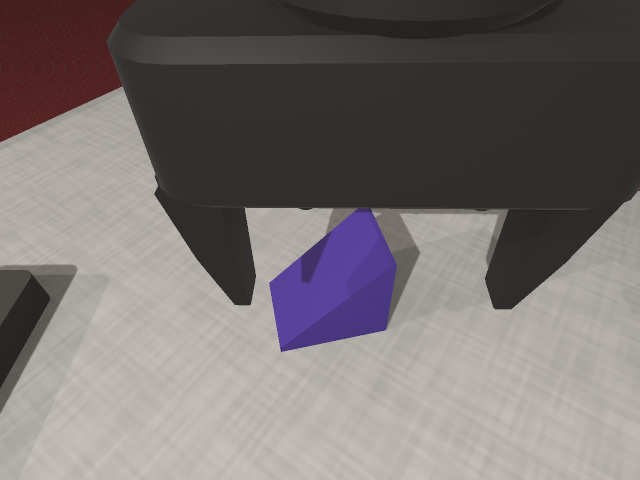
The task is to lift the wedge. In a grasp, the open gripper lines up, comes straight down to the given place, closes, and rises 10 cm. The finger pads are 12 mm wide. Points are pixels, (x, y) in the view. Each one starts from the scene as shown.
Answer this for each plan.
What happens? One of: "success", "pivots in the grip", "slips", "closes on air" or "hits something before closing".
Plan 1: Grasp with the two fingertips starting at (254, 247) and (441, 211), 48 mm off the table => closes on air
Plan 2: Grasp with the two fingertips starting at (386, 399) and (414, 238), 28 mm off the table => slips
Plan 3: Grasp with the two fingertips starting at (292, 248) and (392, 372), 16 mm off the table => success
